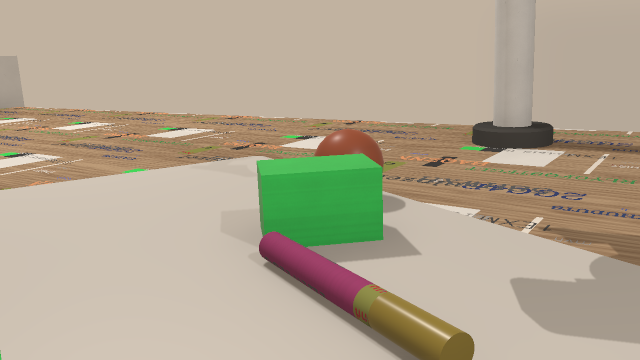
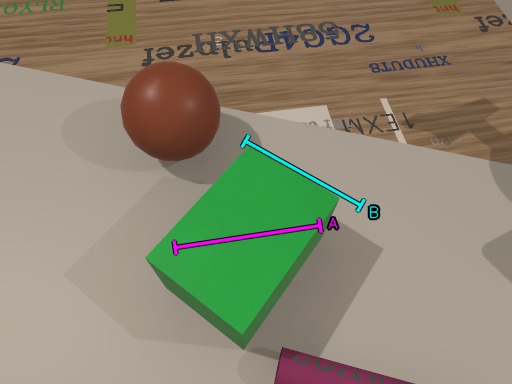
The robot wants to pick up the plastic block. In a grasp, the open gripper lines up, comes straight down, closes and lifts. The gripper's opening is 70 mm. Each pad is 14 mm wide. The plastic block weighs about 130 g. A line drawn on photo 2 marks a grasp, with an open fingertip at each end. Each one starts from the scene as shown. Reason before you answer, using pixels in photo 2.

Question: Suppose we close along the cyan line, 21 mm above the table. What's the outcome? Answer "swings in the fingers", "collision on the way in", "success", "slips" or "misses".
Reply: Open fingertips: (245, 141) and (360, 205)
Way in: clear.
Between the pads: nothing. They close 7 mm to the side of it.
Answer: misses

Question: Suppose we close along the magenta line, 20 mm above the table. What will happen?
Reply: Open fingertips: (175, 247) and (320, 225)
Way in: a finger hits the plastic block at (326, 189).
Answer: A finger hits the plastic block on the way in.
